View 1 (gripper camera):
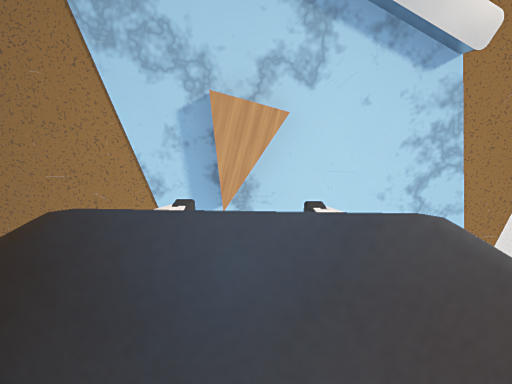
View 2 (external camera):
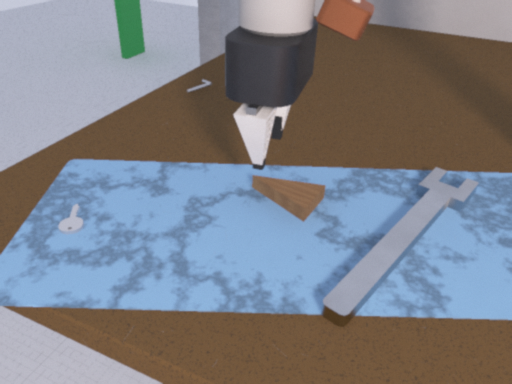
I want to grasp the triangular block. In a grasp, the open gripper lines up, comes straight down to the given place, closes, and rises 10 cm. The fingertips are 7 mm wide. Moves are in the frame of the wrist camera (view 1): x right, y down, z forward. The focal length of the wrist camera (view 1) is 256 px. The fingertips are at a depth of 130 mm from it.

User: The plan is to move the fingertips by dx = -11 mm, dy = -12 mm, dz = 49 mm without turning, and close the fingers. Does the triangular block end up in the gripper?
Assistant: Yes.

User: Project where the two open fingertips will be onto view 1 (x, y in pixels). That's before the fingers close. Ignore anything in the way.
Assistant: (196, 186) and (274, 187)
